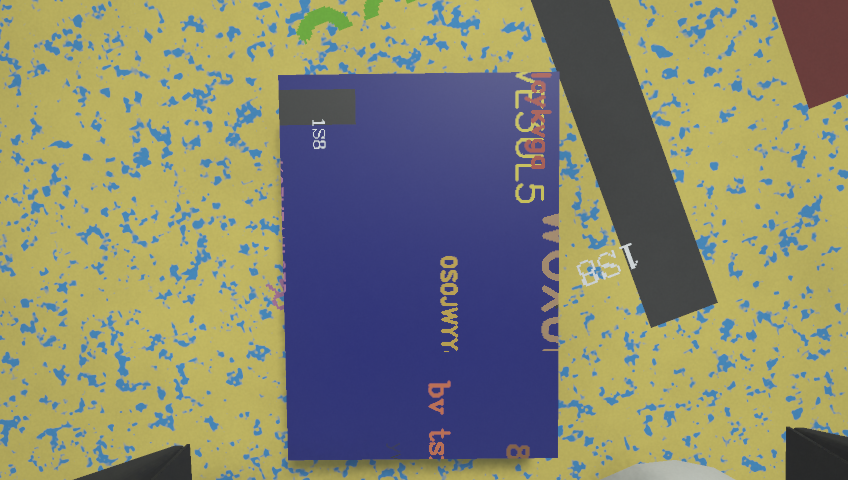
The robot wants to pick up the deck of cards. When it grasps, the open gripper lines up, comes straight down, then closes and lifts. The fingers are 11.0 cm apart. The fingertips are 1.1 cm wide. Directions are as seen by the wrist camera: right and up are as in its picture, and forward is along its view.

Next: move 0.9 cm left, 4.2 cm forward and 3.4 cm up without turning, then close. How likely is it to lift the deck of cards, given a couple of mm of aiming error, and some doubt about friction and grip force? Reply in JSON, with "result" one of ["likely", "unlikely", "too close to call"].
{"result": "likely"}
